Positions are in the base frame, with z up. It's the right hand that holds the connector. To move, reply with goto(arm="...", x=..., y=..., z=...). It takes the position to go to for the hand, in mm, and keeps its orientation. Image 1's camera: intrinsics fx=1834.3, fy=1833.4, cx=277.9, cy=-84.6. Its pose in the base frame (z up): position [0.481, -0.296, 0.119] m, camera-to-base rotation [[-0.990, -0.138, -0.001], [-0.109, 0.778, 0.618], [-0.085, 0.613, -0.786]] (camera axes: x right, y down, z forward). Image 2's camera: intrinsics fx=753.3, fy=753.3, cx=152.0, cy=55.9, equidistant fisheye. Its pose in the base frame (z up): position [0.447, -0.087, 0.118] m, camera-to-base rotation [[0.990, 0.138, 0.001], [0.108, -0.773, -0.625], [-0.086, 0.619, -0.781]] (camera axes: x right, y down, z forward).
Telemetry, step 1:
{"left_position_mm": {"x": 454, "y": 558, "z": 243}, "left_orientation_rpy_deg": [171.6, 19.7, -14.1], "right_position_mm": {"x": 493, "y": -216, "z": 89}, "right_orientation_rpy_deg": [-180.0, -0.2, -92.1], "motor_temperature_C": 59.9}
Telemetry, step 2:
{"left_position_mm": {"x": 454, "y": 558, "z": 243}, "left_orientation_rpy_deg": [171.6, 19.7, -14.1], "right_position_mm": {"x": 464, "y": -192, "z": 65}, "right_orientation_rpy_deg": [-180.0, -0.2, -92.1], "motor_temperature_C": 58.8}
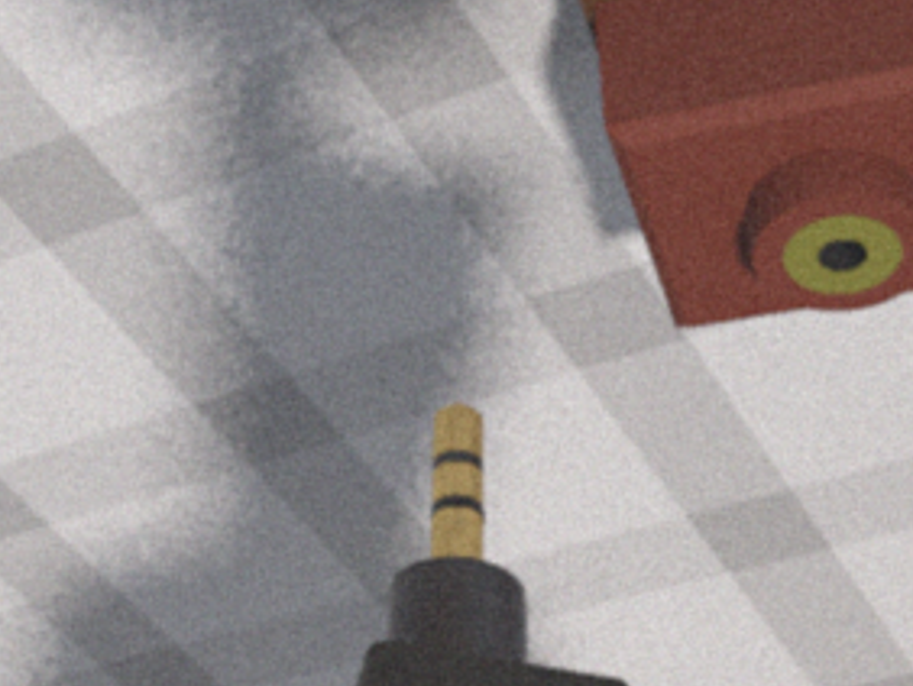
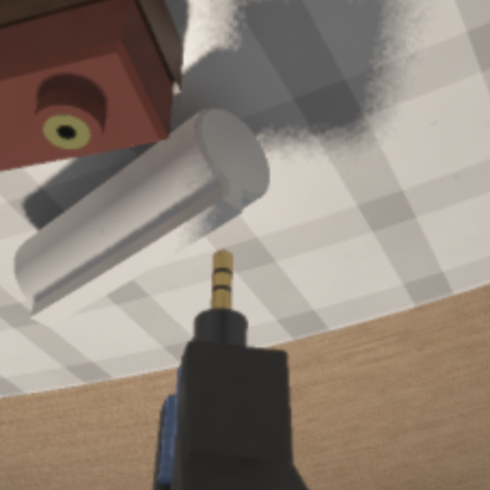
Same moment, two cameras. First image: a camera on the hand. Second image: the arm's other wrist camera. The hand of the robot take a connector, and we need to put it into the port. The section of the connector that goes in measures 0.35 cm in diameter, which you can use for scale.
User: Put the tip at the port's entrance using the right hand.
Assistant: goto(arm="right", x=433, y=-190, z=43)

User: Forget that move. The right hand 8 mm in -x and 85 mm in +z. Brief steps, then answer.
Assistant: Now at {"x": 464, "y": -192, "z": 65}
Move by {"x": -8, "y": 0, "z": 85}
x: 464 - 8 = 456
y: -192 + 0 = -192
z: 65 + 85 = 150
Answer: goto(arm="right", x=456, y=-192, z=150)
